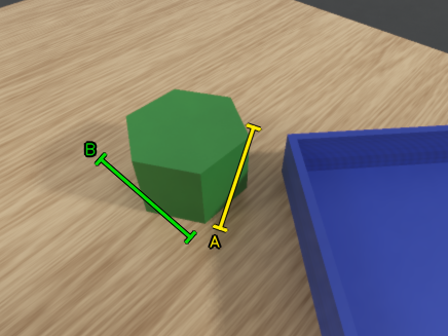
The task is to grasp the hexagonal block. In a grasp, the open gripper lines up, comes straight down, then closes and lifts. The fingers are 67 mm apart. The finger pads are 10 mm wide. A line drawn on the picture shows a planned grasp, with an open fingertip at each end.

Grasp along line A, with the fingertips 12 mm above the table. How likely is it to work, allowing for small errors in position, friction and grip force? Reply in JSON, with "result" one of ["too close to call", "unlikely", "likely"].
{"result": "unlikely"}
